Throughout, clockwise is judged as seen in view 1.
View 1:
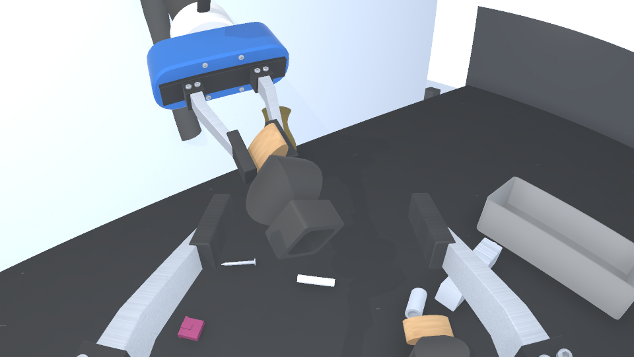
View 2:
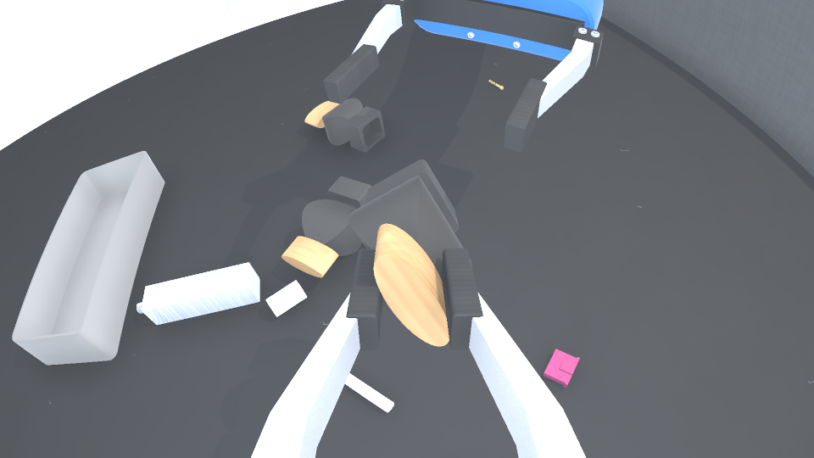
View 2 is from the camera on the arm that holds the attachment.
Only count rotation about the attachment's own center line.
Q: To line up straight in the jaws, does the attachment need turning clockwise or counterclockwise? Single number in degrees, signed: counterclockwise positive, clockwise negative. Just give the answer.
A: 30
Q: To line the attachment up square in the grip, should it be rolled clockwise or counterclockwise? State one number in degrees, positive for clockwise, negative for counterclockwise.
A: -30
